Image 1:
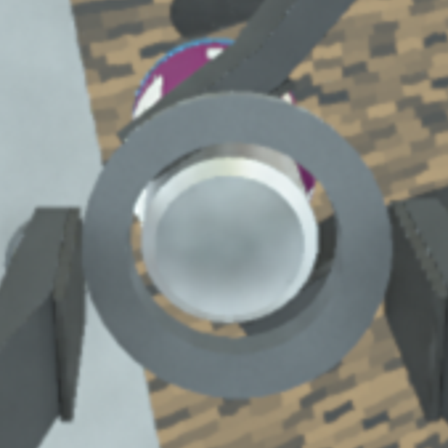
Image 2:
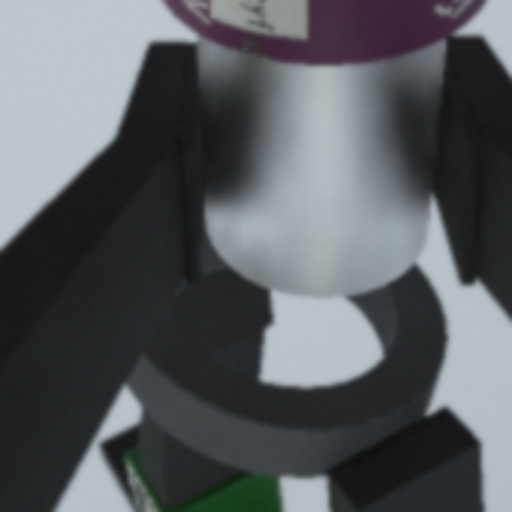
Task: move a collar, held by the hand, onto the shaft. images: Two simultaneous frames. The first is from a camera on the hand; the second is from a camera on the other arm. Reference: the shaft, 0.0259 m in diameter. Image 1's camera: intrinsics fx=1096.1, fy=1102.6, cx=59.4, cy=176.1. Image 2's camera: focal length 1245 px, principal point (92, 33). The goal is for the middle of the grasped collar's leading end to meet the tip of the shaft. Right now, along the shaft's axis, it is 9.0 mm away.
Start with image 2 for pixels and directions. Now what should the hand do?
Swing the collar's rear end 9° right and 4° to the far side, pivoting on its leading end. Shift the collar 4 mm right and 3 mm to the far side. Then push it straight on.
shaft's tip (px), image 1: (229, 246)
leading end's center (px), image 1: (232, 237)
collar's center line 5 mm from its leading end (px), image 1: (233, 245)
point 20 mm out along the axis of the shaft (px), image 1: (235, 302)
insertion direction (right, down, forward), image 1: [0.10, -0.30, 0.95]
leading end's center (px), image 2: (281, 297)
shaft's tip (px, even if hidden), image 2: (315, 228)
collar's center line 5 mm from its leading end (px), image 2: (275, 326)
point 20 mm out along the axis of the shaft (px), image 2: (313, 342)
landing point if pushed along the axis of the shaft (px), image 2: (281, 243)
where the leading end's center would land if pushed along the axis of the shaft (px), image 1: (229, 215)
